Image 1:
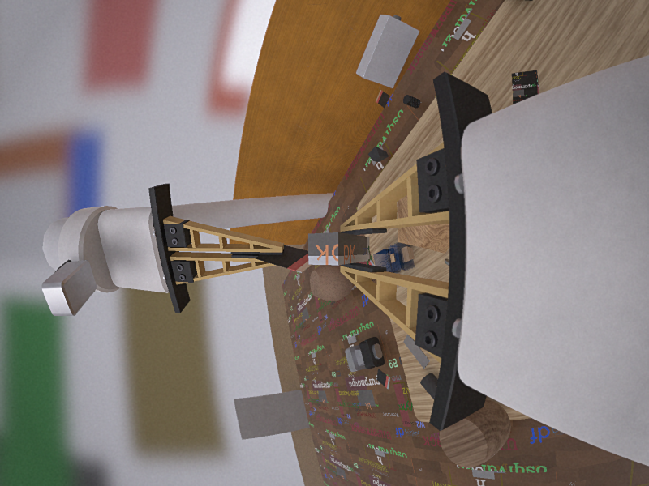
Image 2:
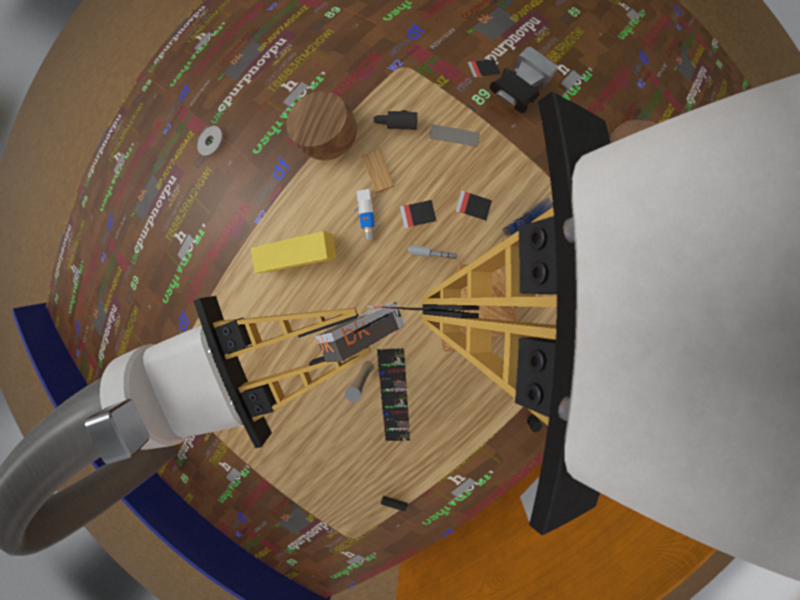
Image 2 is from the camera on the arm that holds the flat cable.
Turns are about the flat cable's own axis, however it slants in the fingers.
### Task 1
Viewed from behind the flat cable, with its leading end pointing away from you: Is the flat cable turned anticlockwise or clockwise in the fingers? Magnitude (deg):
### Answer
4° clockwise
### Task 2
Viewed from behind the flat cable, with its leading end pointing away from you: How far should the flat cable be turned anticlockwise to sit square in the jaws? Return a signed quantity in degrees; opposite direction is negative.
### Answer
4
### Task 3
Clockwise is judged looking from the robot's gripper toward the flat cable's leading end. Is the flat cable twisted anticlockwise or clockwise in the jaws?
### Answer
clockwise
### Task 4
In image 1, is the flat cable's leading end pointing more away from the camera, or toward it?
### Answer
toward
